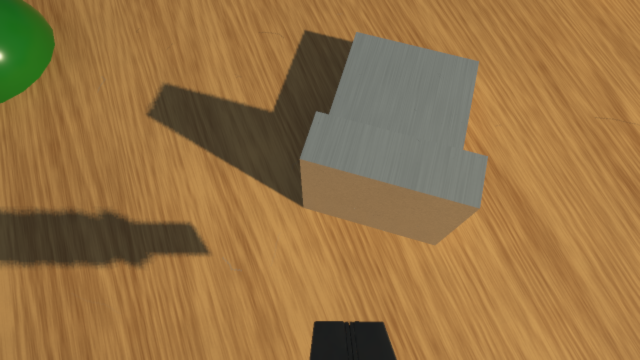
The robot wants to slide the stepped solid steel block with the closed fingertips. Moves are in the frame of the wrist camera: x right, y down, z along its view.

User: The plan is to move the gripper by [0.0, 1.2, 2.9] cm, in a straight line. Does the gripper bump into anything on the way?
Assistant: No.
